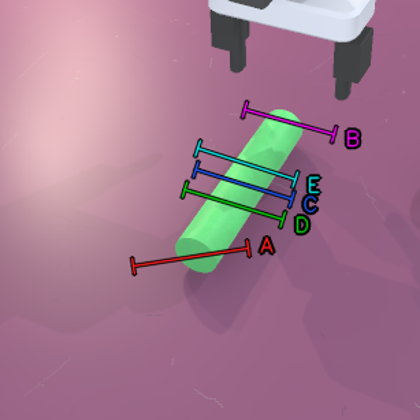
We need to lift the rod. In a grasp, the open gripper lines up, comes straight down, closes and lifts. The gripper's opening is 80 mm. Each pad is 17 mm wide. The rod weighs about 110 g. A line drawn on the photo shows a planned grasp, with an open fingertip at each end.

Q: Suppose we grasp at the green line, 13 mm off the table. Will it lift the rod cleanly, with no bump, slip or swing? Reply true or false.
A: true
